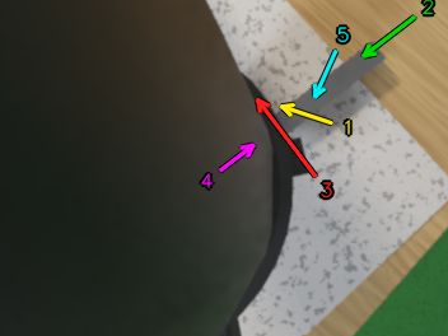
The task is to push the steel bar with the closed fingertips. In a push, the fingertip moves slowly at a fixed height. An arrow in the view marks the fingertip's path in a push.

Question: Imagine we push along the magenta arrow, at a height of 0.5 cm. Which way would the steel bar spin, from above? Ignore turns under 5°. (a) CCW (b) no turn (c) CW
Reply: b
